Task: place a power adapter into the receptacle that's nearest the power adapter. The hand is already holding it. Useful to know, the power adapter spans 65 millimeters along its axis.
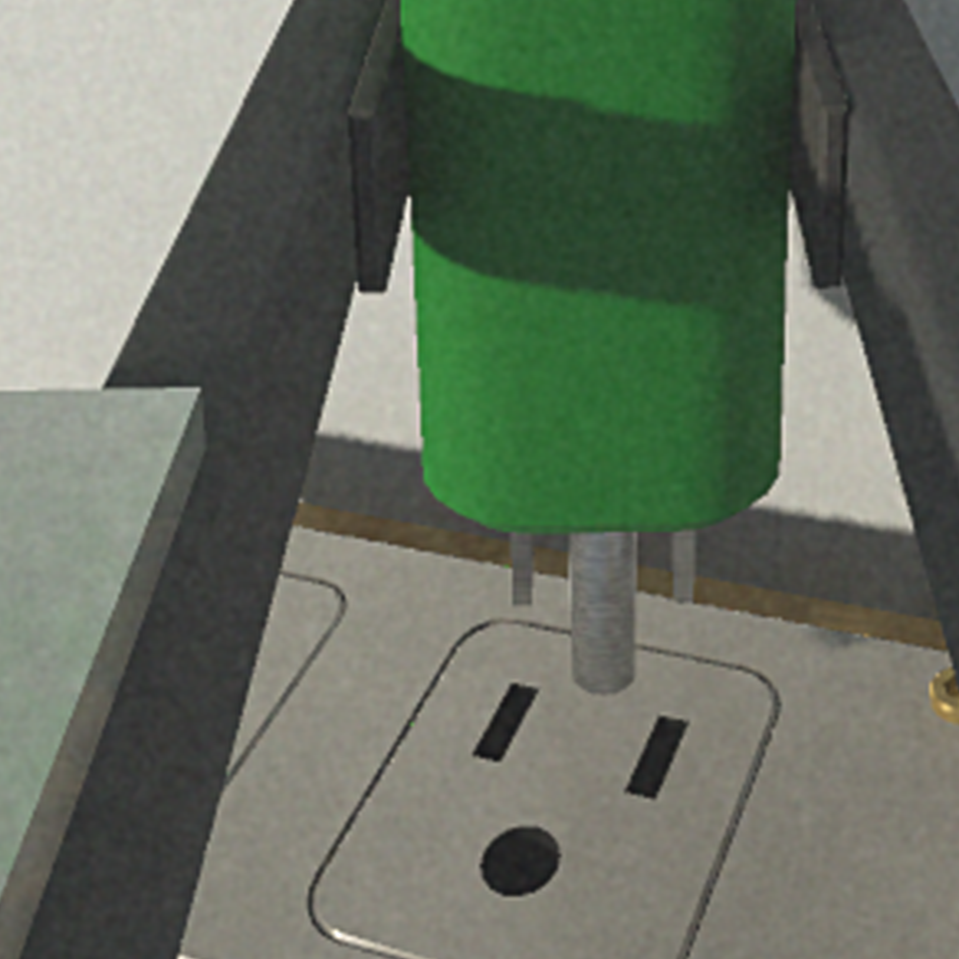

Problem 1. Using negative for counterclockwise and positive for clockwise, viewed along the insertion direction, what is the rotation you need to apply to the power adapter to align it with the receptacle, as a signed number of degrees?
+23°
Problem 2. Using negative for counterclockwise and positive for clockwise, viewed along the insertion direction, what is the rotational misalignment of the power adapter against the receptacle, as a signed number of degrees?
-23°
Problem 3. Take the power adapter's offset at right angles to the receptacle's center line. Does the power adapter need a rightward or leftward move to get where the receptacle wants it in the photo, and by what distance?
Leftward, 6.1 mm
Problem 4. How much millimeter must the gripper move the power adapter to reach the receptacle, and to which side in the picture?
6.1 mm to the left
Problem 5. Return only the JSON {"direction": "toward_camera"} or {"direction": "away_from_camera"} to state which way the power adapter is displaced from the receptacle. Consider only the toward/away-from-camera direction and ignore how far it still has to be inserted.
{"direction": "away_from_camera"}
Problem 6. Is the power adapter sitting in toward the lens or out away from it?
out
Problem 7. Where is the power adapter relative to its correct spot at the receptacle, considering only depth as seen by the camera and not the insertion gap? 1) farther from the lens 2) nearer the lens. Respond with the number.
1
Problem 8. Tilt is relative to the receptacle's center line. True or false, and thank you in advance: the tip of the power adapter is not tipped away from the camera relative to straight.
True
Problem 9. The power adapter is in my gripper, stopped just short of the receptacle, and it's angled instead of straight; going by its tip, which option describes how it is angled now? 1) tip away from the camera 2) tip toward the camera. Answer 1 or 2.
2
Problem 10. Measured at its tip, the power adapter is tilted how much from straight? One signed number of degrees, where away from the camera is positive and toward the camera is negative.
-4°
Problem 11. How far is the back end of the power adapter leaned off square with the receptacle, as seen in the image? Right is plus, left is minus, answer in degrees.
8°
